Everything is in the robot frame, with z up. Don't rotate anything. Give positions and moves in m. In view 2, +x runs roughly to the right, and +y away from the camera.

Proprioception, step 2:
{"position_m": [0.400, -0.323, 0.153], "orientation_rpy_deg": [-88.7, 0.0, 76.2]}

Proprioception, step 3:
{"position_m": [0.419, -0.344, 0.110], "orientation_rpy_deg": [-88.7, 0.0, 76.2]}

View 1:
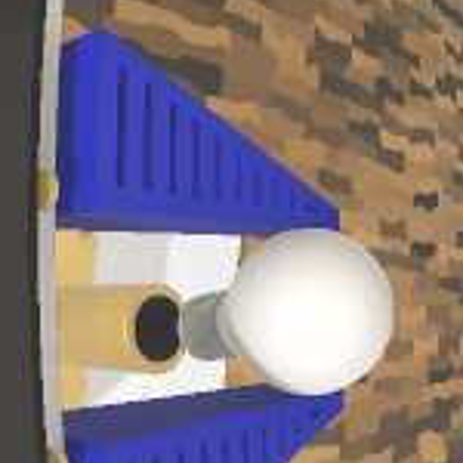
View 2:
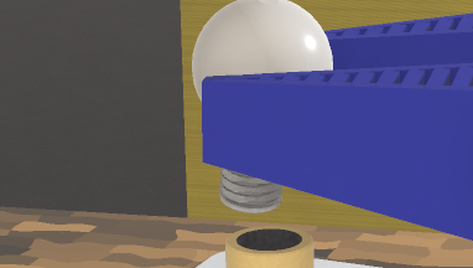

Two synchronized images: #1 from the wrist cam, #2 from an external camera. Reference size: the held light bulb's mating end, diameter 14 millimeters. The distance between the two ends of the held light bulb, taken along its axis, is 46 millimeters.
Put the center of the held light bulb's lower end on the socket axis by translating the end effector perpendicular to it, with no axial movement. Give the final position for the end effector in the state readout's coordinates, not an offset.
[0.423, -0.345, 0.110]
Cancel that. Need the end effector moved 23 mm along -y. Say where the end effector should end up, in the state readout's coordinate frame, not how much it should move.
[0.419, -0.367, 0.110]
